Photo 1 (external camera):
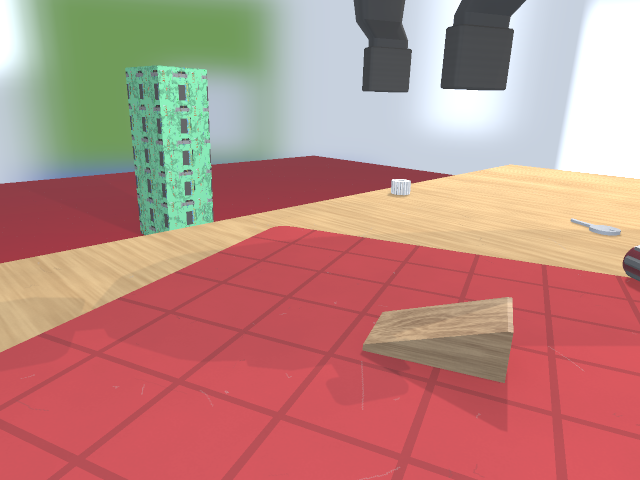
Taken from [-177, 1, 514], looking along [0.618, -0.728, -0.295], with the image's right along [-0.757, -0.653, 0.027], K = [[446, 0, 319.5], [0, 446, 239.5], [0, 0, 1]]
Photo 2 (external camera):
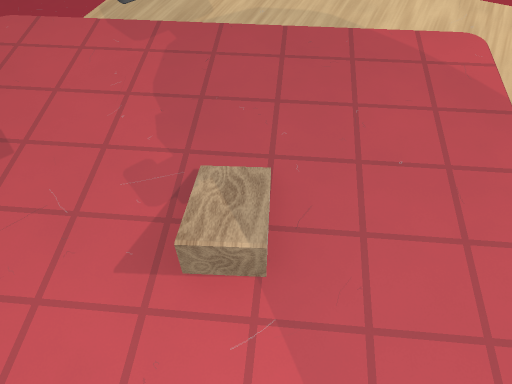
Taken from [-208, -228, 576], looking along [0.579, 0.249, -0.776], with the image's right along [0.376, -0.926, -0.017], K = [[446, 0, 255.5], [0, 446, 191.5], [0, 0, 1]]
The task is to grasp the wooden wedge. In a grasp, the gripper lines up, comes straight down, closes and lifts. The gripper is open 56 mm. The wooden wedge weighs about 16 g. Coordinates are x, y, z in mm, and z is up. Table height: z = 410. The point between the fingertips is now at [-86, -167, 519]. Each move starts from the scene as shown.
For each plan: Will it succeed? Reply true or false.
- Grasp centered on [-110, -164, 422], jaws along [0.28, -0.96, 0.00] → true
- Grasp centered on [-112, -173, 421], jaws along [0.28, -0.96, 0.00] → true
